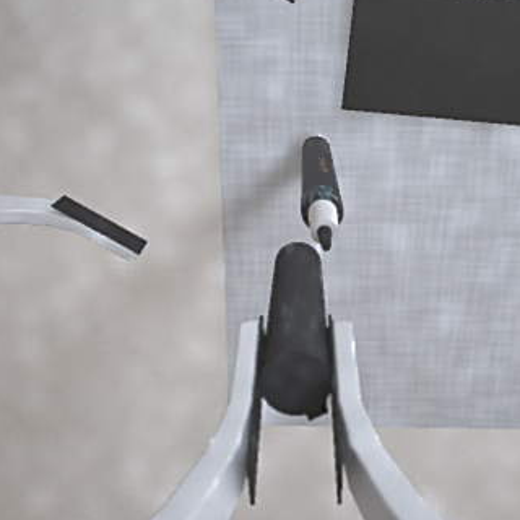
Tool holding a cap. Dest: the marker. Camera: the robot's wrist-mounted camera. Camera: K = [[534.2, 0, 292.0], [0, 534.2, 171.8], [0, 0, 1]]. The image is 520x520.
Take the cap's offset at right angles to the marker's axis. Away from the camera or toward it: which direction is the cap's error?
Away from the camera.
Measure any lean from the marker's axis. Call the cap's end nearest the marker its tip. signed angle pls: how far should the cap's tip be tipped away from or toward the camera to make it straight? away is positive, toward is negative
-3°
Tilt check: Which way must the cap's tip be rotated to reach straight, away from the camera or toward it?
The tip must be rotated 3° toward the camera.
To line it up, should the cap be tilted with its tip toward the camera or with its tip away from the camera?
Tilt it 3° with its tip toward the camera.
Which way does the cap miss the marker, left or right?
left
